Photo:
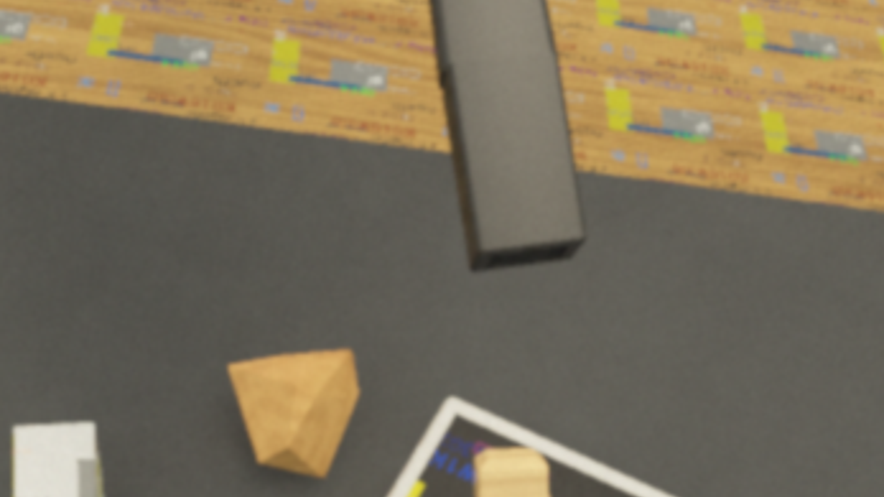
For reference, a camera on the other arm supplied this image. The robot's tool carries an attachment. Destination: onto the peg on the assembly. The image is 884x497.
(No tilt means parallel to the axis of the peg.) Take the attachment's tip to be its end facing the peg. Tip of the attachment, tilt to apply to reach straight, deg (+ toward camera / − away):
-19°

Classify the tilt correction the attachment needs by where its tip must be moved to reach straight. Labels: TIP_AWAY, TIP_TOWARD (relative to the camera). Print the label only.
TIP_AWAY

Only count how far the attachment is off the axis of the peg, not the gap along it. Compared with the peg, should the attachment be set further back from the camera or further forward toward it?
Further back

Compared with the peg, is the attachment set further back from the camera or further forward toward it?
Further forward

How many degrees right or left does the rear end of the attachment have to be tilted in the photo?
8° right.

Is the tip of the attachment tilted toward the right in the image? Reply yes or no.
yes

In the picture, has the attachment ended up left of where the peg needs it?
No
